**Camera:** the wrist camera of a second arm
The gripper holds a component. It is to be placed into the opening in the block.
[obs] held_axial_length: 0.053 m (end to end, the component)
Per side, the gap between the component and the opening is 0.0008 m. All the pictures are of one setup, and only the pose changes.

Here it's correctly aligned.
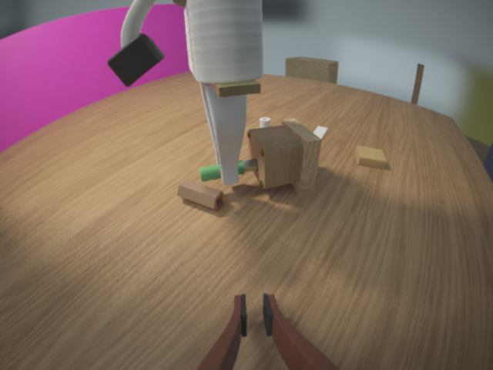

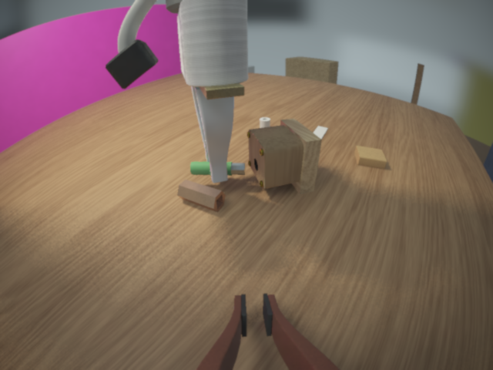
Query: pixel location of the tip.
[245, 169]
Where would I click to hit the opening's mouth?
[256, 164]
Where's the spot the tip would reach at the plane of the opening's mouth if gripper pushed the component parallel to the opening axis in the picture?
[255, 167]
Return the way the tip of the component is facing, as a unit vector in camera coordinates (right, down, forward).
[1.00, 0.03, -0.07]
